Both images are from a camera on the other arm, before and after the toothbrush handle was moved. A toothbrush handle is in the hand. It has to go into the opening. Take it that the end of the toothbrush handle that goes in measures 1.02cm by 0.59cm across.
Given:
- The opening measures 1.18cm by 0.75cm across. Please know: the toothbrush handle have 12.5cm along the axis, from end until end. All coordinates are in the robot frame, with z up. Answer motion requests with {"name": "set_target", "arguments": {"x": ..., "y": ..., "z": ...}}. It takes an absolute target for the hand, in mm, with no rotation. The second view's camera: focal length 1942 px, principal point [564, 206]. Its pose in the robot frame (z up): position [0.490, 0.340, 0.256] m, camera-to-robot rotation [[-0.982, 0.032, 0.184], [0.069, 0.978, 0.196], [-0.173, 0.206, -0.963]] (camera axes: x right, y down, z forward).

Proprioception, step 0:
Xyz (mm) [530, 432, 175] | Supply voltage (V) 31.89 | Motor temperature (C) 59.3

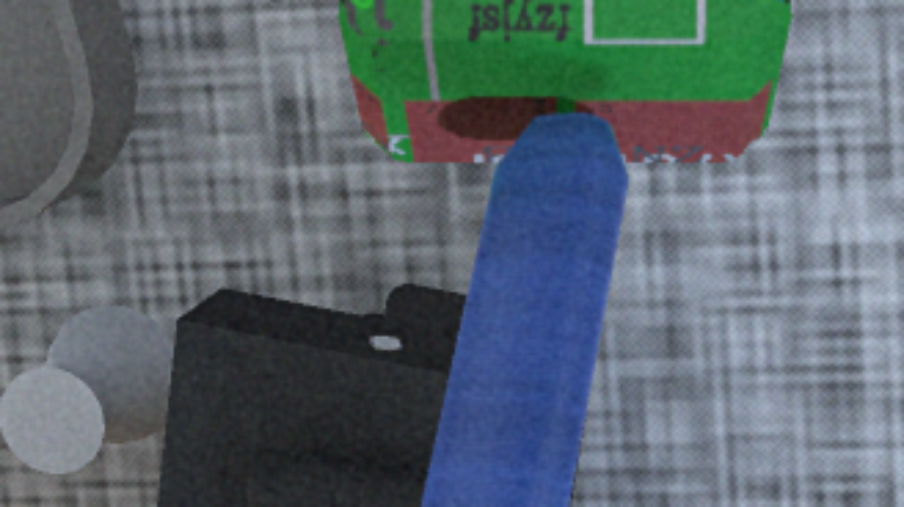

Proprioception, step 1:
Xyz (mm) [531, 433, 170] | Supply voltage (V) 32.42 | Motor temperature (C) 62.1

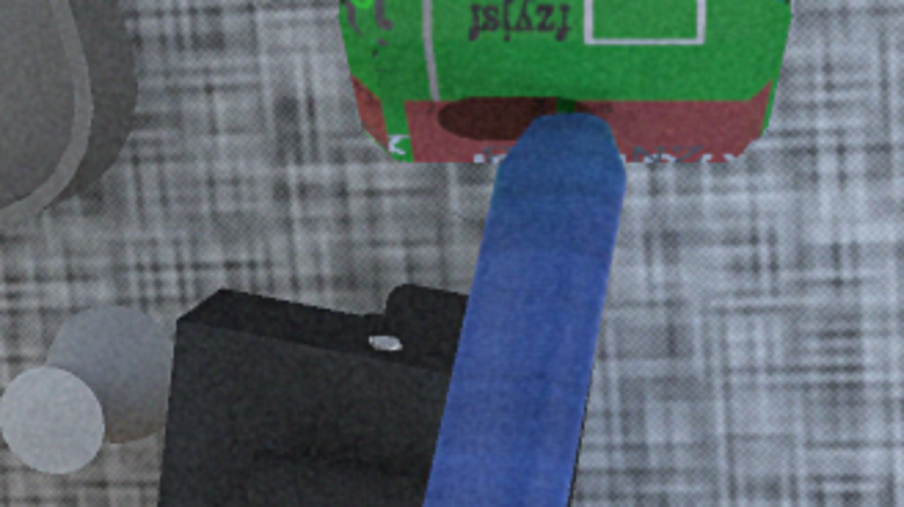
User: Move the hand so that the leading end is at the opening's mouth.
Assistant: {"name": "set_target", "arguments": {"x": 535, "y": 432, "z": 170}}

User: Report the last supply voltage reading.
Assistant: 32.42 V
